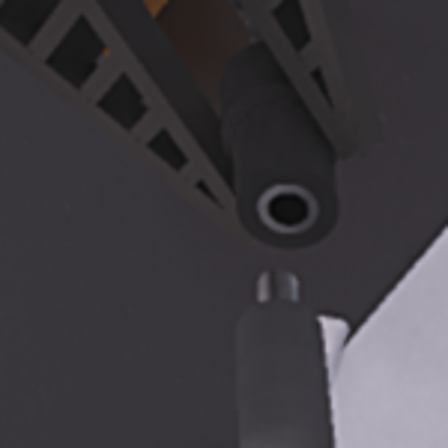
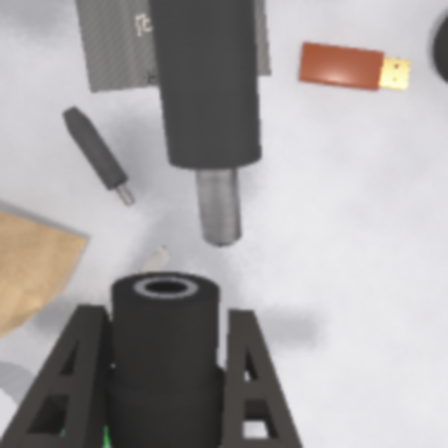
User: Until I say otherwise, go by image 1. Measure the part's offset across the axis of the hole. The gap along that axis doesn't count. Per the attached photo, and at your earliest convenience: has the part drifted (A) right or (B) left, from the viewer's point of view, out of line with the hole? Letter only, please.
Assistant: B
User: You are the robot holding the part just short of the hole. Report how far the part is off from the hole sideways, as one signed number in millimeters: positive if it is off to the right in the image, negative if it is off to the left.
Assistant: -2 mm
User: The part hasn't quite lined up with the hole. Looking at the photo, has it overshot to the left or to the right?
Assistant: It has overshot to the left.
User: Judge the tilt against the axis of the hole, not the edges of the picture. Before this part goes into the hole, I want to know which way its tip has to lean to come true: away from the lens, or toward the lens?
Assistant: Toward the lens
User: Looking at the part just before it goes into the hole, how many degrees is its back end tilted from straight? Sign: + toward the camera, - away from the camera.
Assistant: +8.9°
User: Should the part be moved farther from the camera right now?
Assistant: No
